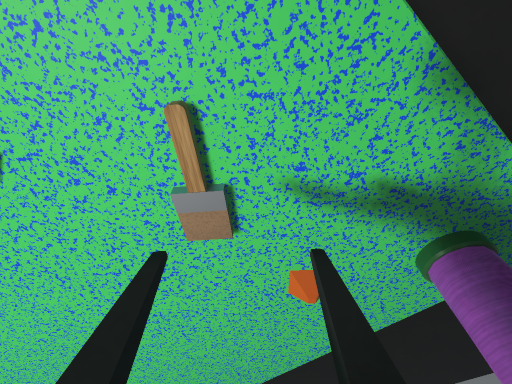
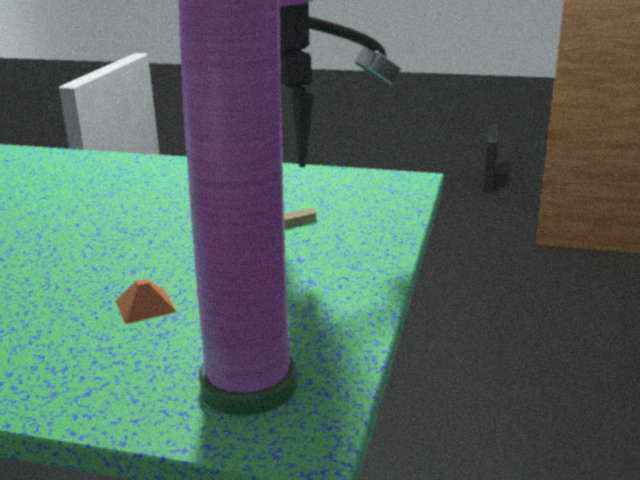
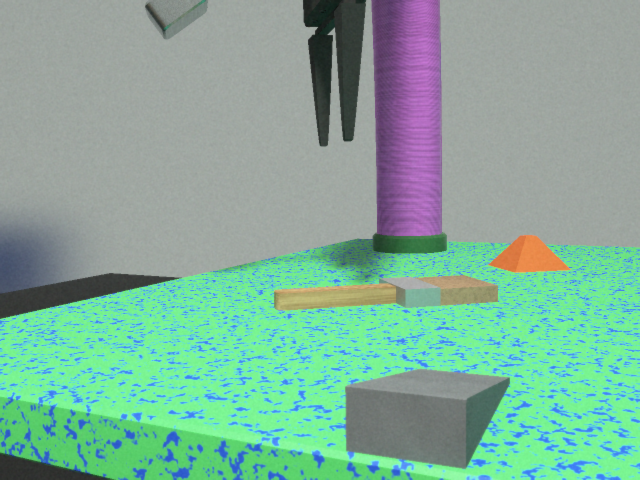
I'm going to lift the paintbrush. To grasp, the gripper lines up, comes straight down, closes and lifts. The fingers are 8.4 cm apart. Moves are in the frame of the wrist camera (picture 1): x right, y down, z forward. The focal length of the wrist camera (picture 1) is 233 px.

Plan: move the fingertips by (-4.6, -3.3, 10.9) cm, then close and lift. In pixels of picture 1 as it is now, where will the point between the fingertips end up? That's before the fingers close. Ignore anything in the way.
(202, 194)

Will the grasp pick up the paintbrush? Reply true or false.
true
